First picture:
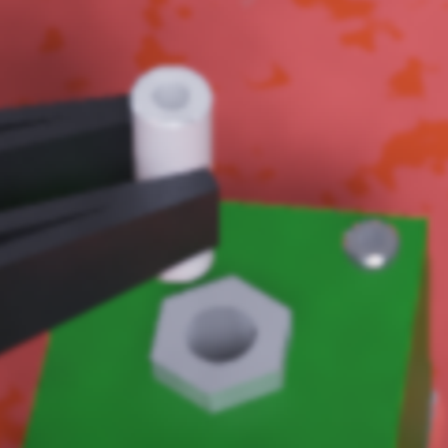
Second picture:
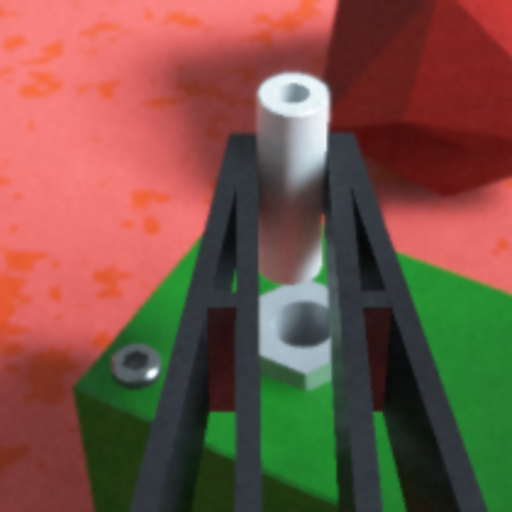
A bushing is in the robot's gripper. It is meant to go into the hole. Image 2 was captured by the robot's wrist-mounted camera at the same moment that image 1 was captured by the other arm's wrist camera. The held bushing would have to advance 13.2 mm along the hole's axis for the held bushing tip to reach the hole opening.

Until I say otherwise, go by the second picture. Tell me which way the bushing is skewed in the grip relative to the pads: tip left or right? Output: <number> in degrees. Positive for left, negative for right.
0
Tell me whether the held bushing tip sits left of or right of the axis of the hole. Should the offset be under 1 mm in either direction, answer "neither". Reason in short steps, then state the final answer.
Tip at (288, 262), hole at (303, 324)
Gap along the axis ≈ 13.2 mm
Pushed straight in, it lands at (291, 343)
Its miss has a component of 12.8 px left
Scale that way ≈ 8.64 px/mm
Offset = 12.8 / 8.64 = 1.5 mm
=> Left
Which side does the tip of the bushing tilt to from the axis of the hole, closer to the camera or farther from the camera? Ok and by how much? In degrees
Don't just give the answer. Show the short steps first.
If it were straight, the bushing would be seen about 45° from end-on
It's seen about 48° from end-on
Its rear end leans 48 - 45 = 3° farther from the camera, so its tip points closer to the camera
=> Closer, 3 deg
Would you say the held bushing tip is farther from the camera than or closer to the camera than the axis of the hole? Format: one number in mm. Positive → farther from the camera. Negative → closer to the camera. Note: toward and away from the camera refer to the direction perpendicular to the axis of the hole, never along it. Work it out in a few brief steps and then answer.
The second picture: tip at (288, 262), hole at (303, 324)
The first picture: tip at (176, 251), hole at (220, 334)
Let g be the gap along the axis, d the offset away from the second picture's camera, and s the offset to the right in the second picture
s ≈ -1.5 mm
In the second picture it looks 6.7 mm out along the axis: 0.67 g + 0.74 d = 6.7
In the first picture it looks -3.2 mm across the axis (right is positive): 0.97 d + 0.26 s = -3.2
Solving: g = 13.2 mm, d = -2.9 mm
=> -2.9
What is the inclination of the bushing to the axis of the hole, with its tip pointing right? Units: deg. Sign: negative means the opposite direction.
-2
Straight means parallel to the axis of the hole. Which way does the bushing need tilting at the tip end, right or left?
Right
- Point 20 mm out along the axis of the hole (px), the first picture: (204, 208)
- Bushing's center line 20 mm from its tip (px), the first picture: (172, 116)
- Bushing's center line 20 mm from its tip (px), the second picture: (292, 116)
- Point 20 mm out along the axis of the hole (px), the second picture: (300, 198)
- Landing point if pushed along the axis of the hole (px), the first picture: (189, 333)
